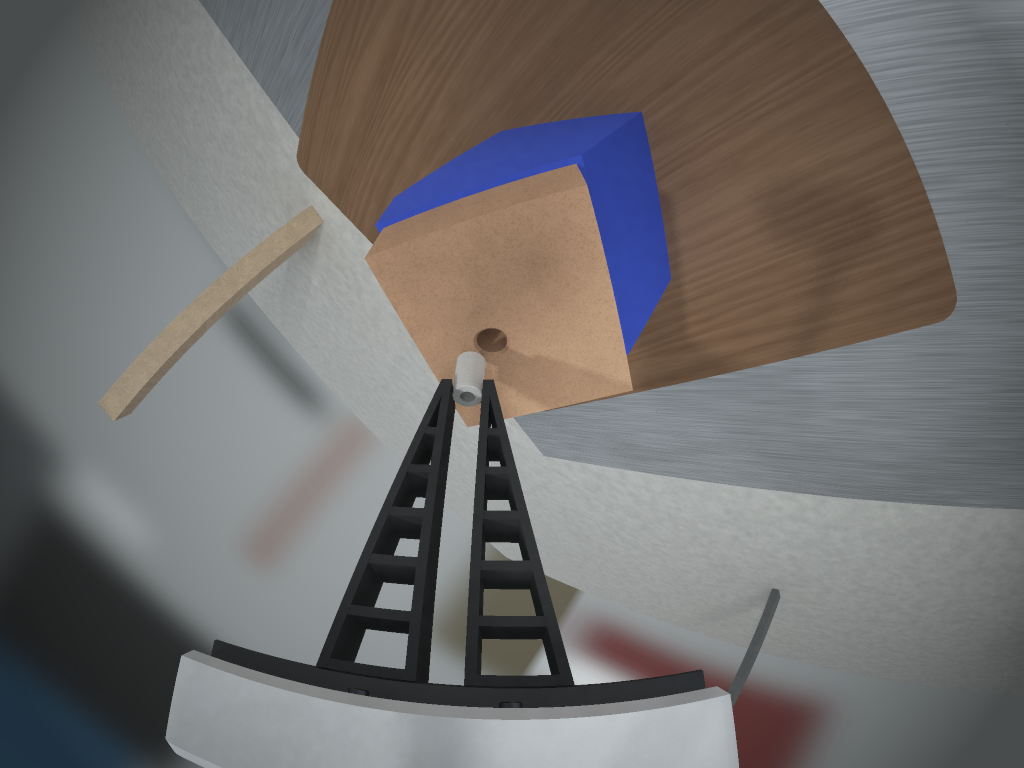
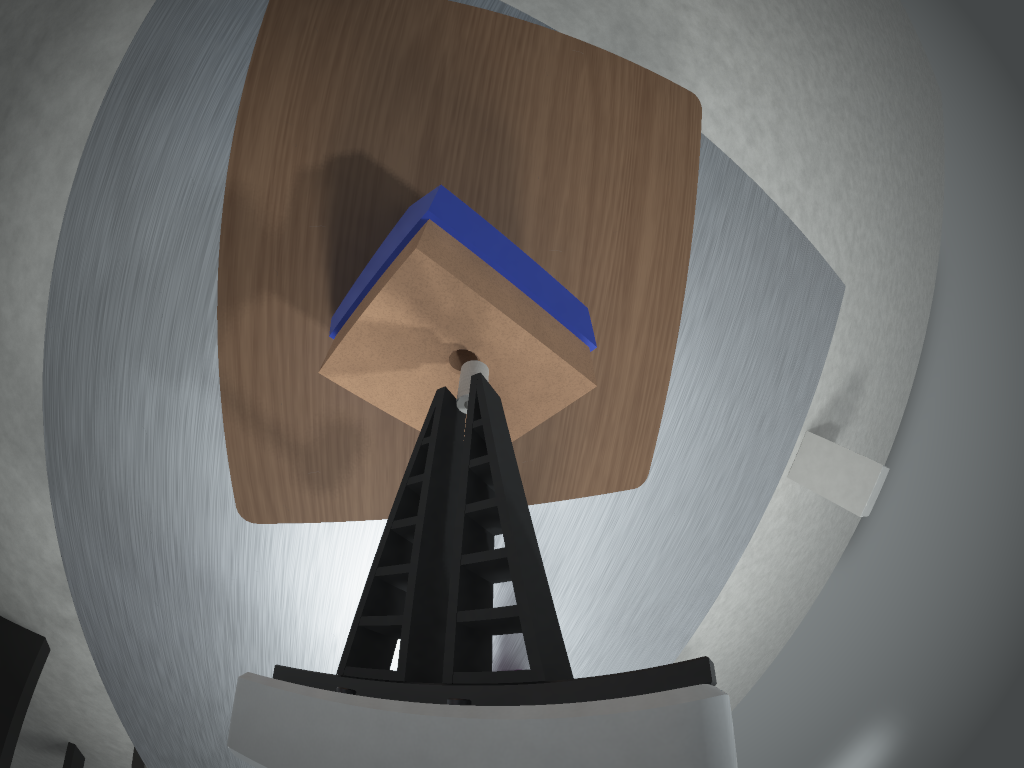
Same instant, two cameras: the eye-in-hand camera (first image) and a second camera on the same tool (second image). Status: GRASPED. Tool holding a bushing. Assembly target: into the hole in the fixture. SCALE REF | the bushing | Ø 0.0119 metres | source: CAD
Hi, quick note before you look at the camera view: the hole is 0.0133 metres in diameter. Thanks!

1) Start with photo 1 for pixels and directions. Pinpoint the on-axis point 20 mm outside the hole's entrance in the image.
(489, 374)
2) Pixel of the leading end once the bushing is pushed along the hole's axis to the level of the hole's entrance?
(473, 345)
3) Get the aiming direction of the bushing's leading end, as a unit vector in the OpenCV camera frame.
[0.00, -0.70, 0.71]
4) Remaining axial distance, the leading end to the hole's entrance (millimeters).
11 mm
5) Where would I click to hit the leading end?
(471, 362)
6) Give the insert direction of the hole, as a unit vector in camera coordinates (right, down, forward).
[0.00, -0.70, 0.72]
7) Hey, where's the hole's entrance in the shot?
(491, 342)
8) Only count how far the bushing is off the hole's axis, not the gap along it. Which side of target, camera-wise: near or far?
Far.
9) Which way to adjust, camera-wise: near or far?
Near.
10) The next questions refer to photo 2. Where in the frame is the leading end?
(474, 370)
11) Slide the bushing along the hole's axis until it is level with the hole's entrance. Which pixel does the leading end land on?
(476, 353)
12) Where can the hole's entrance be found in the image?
(463, 362)
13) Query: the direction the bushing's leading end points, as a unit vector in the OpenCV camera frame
[0.01, -0.69, 0.72]
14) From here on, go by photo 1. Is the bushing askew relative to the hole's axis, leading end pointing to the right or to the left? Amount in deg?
0°
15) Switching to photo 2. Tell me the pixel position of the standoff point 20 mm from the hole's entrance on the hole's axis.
(458, 394)
